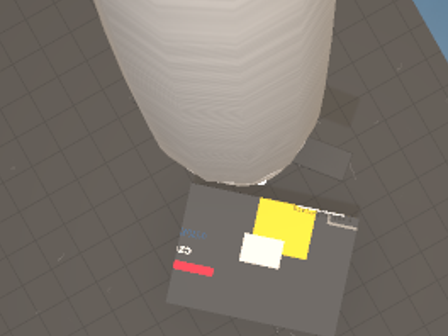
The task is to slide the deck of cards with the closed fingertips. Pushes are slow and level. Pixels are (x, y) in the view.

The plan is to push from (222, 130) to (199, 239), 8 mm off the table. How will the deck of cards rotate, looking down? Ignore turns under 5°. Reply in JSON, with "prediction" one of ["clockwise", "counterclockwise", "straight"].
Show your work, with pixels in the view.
In the view, it goes mostly down.
The center of mass is at (262, 259).
The push's line passes left of the center of mass.
Pushing down, left of the center of mass, turns it counterclockwise.
Answer: {"prediction": "counterclockwise"}
